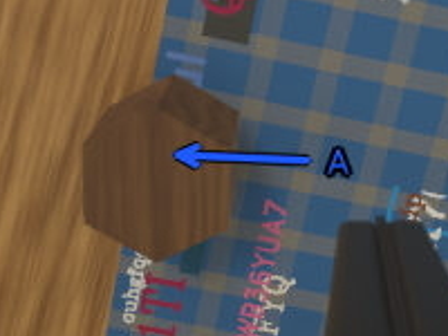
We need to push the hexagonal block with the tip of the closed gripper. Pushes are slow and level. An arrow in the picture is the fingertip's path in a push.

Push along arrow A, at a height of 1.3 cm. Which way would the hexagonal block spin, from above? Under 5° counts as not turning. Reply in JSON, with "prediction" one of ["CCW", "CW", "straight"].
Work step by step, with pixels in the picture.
The push goes from (306, 160) to (178, 155).
In the picture, it goes mostly left.
The center of mass is at (165, 164). Projected to the push's height, it's at (168, 156).
The push's line passes through the center of mass.
Pushing left, through the center of mass, slides it with almost no turn.
Answer: {"prediction": "straight"}
